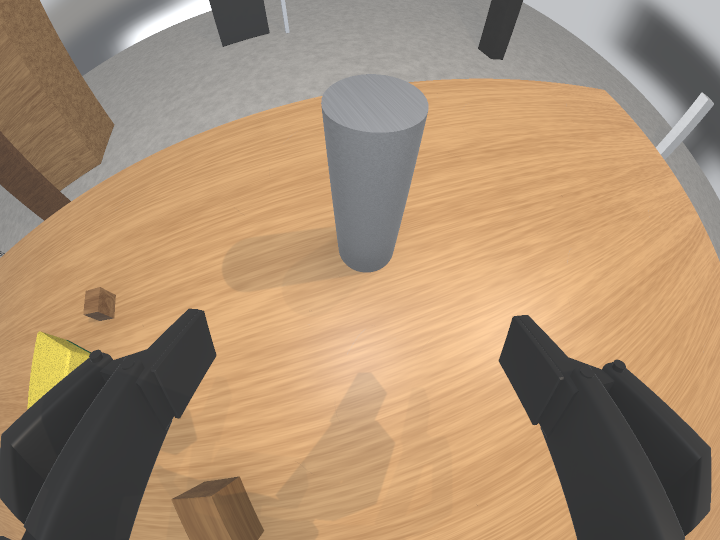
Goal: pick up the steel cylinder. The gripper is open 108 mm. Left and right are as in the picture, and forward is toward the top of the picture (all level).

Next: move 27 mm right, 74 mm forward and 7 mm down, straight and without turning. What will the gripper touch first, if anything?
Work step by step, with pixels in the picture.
Path of the gripper's tip: (357, 342) to (416, 181)
Height above the table: 77 mm to 70 mm
Nothing is in the way.
Answer: Nothing

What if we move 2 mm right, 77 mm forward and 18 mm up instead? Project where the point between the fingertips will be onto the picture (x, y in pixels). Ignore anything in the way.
(363, 134)

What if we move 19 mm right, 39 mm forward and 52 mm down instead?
(392, 284)

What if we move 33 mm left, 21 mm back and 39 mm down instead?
(285, 396)

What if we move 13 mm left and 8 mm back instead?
(318, 365)

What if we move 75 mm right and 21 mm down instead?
(522, 341)

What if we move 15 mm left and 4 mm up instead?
(310, 340)

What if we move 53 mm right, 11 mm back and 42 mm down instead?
(465, 372)

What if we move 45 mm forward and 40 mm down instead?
(357, 265)
